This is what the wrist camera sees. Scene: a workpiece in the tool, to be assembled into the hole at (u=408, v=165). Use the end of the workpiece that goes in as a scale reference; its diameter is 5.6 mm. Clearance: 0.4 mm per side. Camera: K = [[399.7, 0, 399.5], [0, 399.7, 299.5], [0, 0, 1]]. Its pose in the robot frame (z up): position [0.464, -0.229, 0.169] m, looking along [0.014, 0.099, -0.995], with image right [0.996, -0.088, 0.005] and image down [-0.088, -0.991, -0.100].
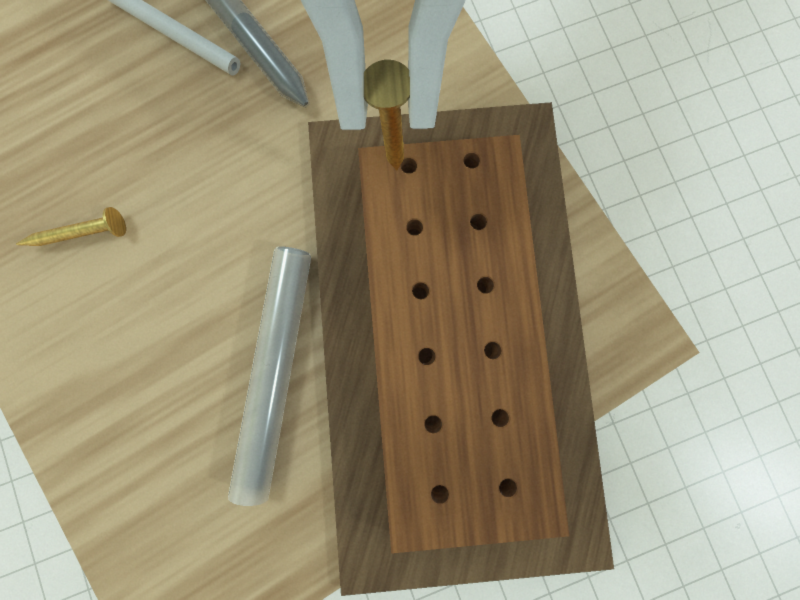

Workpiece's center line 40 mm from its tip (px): (387, 87)

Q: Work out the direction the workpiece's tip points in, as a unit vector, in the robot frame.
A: [0.05, -0.06, -1.00]
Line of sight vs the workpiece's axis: 27 deg

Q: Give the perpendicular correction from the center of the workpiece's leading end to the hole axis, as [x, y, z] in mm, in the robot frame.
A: [5.5, 9.9, 0.0]

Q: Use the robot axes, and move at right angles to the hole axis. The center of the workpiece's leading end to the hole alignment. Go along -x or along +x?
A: +x

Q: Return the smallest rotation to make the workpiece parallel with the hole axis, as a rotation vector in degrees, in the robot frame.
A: [4, 3, 0]
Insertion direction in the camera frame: [0.00, 0.10, 1.00]
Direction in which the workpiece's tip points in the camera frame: [0.05, 0.16, 0.99]

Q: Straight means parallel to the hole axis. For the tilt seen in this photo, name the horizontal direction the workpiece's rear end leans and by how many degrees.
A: Left, 3°
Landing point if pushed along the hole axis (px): (396, 191)

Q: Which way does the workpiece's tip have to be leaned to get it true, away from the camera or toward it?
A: Away

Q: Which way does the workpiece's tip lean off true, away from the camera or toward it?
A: Toward

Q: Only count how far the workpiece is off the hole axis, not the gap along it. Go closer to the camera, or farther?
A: Farther.

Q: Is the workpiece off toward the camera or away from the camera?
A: toward the camera

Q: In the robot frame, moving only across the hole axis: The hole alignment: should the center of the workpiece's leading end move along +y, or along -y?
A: +y
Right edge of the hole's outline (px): (417, 165)
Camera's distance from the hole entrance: 16.2 cm

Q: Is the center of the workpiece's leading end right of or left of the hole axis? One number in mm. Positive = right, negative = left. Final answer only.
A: -4.3

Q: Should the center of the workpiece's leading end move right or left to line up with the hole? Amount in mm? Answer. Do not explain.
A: Right, 4.3 mm
